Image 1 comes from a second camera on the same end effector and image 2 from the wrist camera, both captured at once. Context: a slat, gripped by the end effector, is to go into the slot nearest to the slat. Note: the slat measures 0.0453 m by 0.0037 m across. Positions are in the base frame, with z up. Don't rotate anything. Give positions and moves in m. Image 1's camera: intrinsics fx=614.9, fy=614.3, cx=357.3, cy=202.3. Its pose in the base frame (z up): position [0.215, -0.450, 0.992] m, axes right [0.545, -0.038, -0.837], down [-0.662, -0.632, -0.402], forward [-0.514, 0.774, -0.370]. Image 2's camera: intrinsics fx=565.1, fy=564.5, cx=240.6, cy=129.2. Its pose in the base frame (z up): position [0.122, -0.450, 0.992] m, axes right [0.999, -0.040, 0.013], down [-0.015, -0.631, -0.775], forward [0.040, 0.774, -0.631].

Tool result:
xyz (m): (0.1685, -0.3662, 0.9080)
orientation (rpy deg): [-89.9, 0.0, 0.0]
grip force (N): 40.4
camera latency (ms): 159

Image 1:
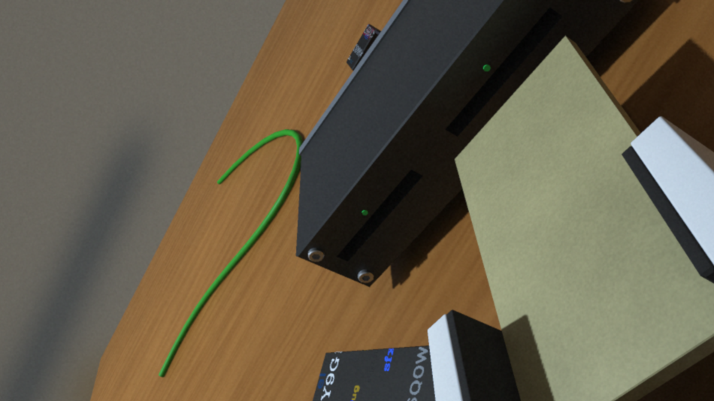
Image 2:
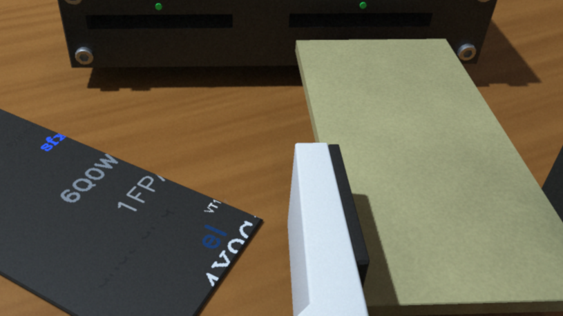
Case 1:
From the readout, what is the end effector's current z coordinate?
0.9080 m

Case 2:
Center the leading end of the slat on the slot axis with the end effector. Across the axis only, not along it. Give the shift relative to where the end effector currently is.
(0.0004, 0.0000, -0.0004)
